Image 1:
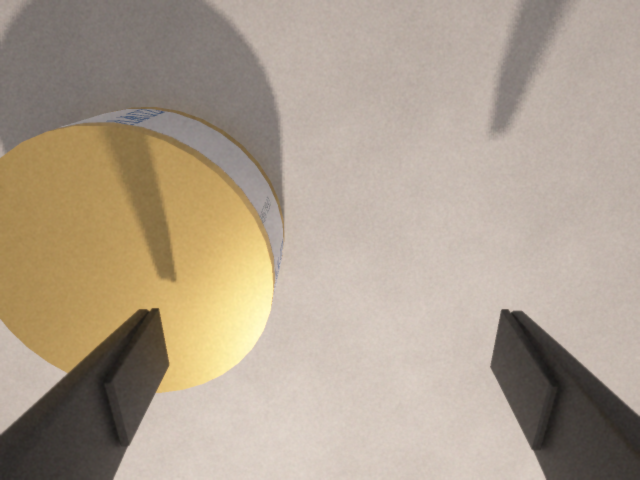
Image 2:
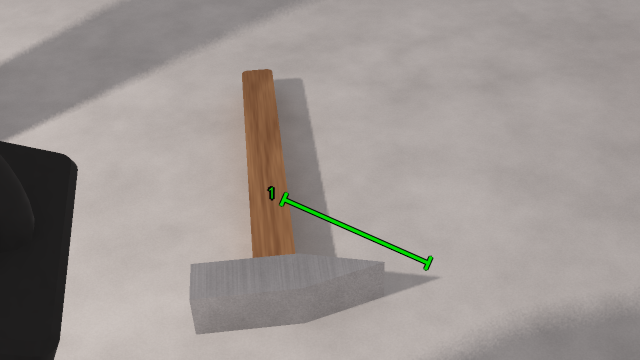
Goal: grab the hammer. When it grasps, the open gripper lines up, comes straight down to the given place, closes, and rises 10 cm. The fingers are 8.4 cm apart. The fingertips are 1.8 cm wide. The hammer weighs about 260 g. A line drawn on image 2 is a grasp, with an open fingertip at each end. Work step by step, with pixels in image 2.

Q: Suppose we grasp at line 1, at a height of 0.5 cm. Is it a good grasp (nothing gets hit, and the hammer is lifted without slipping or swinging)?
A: Open fingertips: [283, 199] and [428, 263]
Way in: a finger hits the hammer at [269, 190].
Answer: No.
